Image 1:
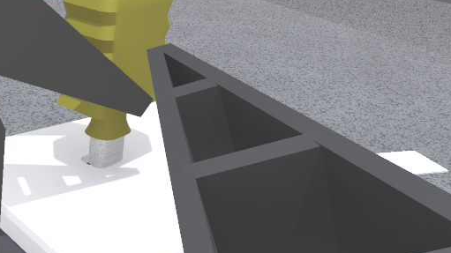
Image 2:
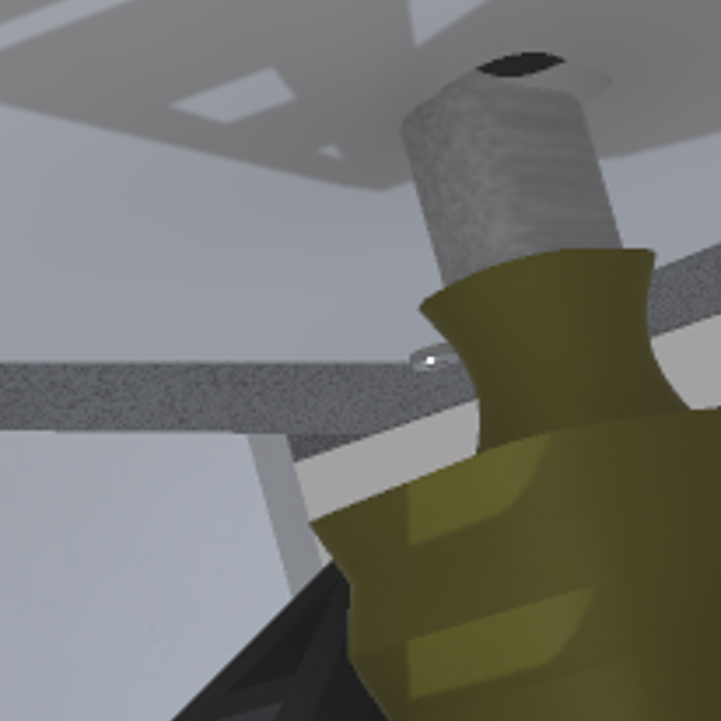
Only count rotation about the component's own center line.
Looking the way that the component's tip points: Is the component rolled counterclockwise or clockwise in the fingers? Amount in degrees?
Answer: 30° counterclockwise
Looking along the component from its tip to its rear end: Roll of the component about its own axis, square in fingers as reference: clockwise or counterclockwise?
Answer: Clockwise
